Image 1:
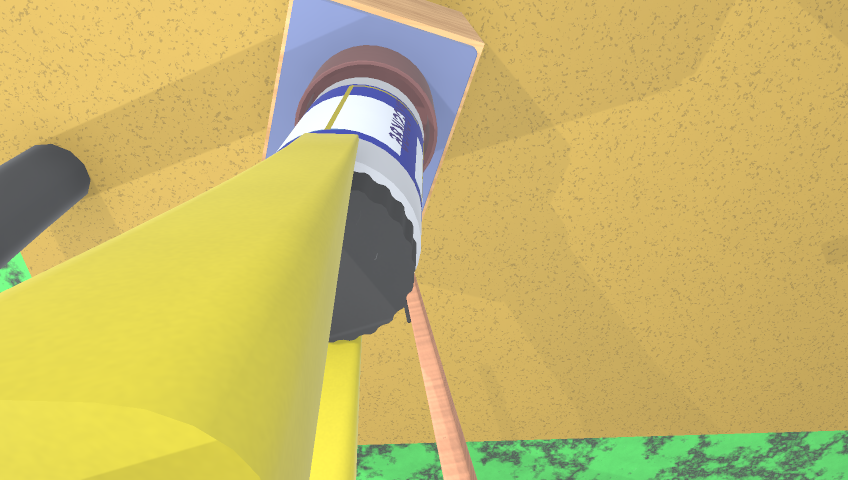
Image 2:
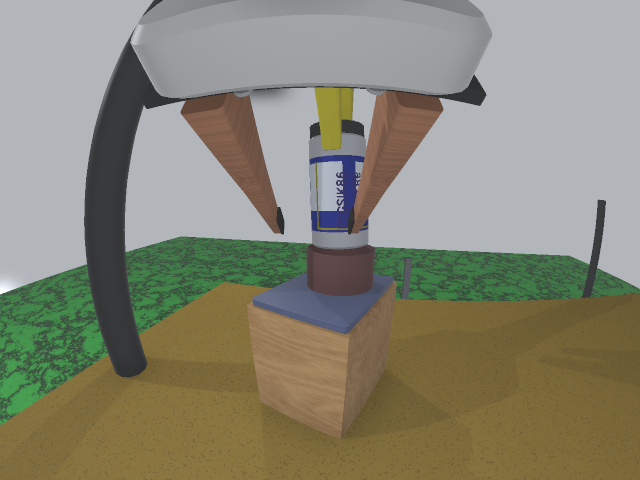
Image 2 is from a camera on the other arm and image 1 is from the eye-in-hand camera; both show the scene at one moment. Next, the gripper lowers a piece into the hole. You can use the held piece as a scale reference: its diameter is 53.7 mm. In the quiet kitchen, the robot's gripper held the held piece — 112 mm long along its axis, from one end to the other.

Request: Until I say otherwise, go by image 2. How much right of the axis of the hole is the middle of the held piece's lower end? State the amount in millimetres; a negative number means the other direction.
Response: 0
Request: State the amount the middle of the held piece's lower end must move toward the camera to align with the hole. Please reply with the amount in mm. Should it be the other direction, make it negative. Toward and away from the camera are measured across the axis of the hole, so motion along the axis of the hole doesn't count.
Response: 0
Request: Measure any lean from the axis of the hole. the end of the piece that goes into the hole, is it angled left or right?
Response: right
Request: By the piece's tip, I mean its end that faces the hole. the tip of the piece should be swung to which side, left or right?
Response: left
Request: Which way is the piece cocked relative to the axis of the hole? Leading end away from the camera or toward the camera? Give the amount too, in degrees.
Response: toward, 2°
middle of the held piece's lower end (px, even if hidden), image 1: (364,136)
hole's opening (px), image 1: (366,134)
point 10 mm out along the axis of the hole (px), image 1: (365,141)
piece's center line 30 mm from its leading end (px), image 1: (356,159)
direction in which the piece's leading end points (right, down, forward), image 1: [0.02, -0.48, 0.88]
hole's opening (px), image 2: (340,247)
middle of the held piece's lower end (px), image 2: (340,244)
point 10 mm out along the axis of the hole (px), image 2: (341,237)
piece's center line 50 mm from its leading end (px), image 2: (339,191)
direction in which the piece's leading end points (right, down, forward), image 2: [0.03, 0.99, 0.16]
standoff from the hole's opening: 3 mm
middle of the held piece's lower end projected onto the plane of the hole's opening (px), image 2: (340,247)
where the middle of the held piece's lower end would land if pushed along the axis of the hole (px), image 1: (365,134)
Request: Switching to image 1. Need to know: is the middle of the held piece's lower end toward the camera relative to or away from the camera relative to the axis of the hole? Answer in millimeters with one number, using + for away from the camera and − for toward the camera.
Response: 0
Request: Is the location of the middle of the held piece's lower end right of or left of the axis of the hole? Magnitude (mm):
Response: 0 mm
